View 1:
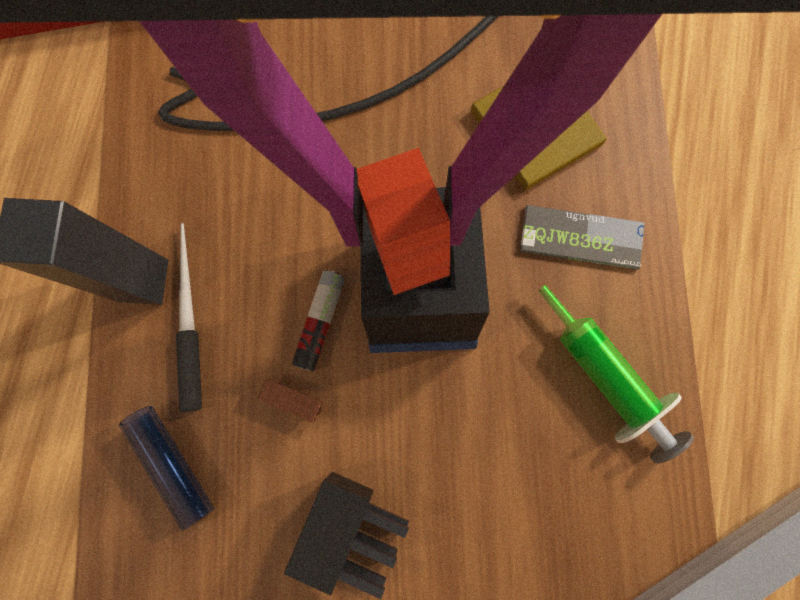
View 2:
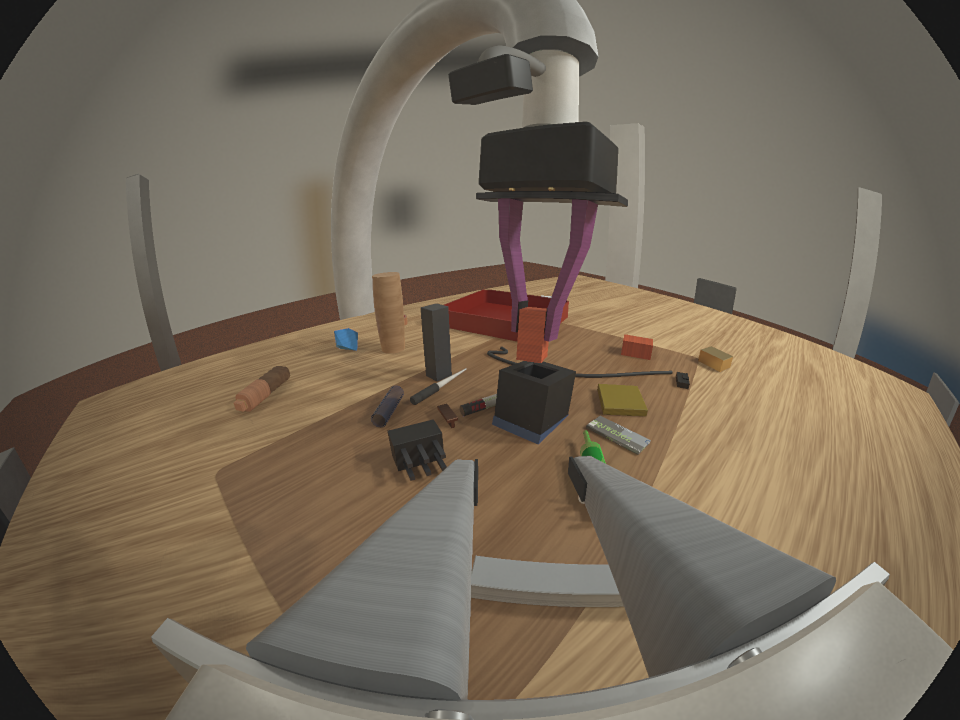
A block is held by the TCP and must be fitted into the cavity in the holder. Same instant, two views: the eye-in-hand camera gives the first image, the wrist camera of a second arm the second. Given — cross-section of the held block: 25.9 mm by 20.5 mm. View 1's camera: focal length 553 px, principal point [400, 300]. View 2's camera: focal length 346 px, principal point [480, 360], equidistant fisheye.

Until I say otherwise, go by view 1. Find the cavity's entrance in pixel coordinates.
[416, 250]
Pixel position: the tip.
[409, 253]
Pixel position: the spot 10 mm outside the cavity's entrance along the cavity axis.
[416, 239]
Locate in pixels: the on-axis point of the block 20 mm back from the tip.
[405, 227]
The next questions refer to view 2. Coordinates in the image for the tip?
[532, 357]
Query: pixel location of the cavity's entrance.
[536, 370]
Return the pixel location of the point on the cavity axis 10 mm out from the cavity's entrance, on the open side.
[538, 358]
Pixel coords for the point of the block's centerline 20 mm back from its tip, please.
[534, 334]
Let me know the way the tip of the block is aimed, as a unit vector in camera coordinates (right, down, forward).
[-0.05, 0.97, 0.26]
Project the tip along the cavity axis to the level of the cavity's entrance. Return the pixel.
[530, 370]
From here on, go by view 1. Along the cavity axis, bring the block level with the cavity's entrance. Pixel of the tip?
[409, 264]
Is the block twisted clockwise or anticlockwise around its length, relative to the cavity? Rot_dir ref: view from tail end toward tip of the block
anticlockwise
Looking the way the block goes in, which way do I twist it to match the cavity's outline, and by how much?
Clockwise, 17°
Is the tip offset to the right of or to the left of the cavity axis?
left
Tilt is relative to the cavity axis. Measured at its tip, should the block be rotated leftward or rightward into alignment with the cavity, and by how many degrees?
Leftward, 3°
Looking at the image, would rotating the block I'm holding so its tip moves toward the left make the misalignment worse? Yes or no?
No
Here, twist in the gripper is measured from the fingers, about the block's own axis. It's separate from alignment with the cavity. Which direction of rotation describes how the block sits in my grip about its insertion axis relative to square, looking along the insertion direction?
Counterclockwise
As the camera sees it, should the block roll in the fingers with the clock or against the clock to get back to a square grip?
with the clock
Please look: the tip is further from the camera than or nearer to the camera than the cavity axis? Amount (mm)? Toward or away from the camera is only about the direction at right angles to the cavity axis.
nearer, 5.8 mm
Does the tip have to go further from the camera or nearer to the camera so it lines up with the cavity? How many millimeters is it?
further, 5.8 mm
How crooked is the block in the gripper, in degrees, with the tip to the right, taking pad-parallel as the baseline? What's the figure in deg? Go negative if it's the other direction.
4
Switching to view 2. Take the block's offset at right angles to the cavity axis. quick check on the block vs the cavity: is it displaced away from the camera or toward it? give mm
toward the camera, 3.7 mm
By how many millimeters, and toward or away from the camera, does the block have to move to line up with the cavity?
3.7 mm away from the camera.
